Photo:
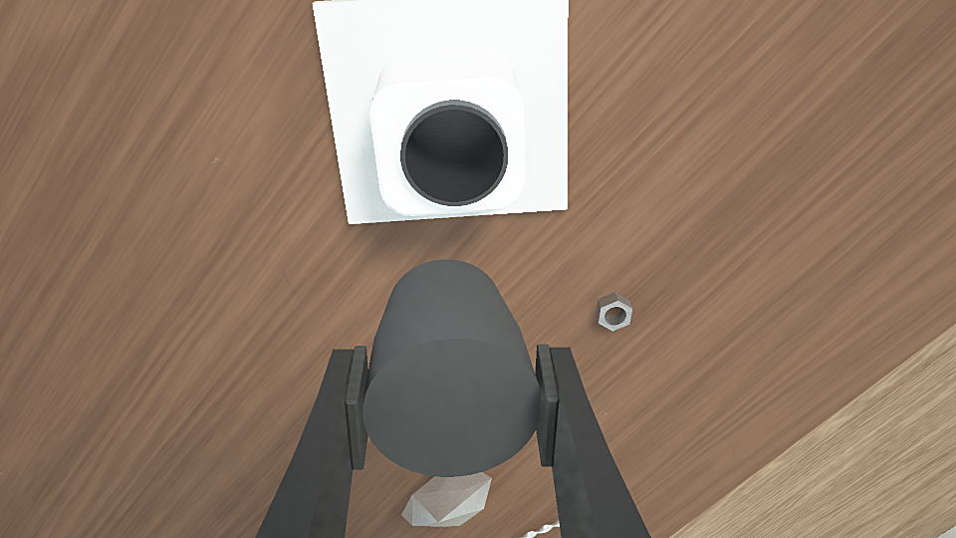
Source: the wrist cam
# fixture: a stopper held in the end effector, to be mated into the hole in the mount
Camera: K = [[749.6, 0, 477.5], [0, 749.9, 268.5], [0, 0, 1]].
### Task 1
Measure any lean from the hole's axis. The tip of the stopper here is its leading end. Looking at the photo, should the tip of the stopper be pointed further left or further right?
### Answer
It should be pointed further right.
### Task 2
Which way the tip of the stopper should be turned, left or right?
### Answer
It should be turned to the right.
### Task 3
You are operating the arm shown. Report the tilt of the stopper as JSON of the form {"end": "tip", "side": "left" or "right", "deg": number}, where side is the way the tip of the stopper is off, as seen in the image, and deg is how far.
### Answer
{"end": "tip", "side": "left", "deg": 3}
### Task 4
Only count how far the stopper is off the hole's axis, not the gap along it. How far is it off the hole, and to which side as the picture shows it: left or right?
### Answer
2.5 mm to the left
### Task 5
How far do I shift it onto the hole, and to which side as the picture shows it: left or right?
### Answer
2.5 mm to the right
